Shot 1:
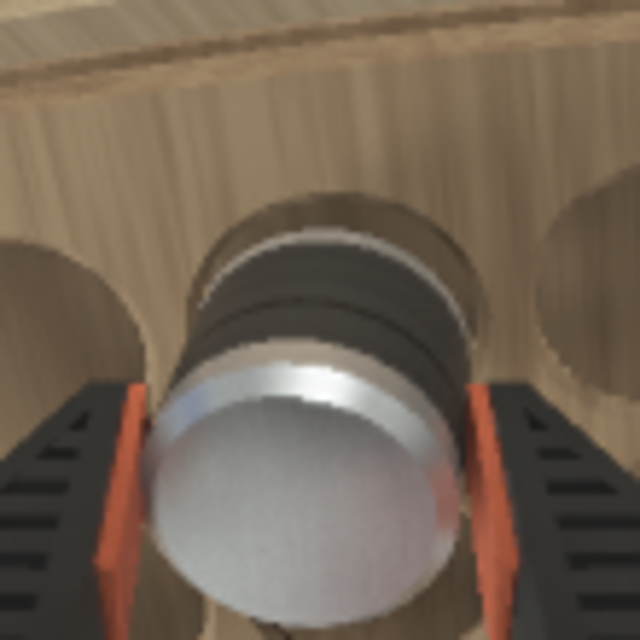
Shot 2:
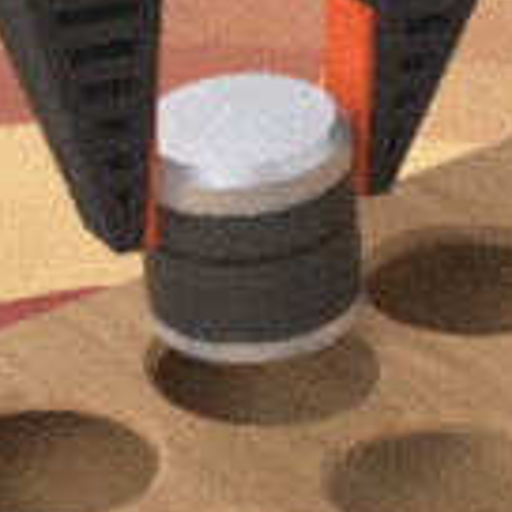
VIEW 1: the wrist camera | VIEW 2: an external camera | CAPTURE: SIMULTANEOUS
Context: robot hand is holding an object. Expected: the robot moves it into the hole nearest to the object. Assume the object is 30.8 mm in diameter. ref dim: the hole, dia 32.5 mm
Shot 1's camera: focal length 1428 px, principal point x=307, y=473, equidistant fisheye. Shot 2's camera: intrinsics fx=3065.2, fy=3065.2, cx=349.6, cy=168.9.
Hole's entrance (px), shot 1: x=337, y=330
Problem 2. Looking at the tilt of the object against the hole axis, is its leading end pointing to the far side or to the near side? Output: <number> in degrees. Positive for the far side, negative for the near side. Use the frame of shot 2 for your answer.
3
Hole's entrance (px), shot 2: x=267, y=361
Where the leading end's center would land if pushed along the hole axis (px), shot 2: x=258, y=356
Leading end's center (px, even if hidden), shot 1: x=333, y=346
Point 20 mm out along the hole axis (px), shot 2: x=266, y=237
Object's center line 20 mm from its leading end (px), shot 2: x=245, y=192
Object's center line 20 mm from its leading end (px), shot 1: x=310, y=447
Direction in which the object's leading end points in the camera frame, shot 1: [0.13, -0.58, 0.81]
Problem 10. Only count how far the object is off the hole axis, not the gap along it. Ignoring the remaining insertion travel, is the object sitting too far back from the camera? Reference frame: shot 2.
Yes.
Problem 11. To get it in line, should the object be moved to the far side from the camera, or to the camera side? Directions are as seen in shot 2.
To the camera side, 1 mm.
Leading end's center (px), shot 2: x=258, y=314
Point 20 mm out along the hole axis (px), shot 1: x=333, y=426
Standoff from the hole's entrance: 7 mm
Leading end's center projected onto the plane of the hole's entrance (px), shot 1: x=335, y=316
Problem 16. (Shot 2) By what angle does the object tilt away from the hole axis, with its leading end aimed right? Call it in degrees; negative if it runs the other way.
5
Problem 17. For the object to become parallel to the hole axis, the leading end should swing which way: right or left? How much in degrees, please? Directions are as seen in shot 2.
5 degrees left
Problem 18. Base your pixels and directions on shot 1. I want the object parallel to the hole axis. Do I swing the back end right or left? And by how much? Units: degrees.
5 degrees right
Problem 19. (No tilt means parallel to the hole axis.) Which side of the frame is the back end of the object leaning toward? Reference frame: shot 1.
Left
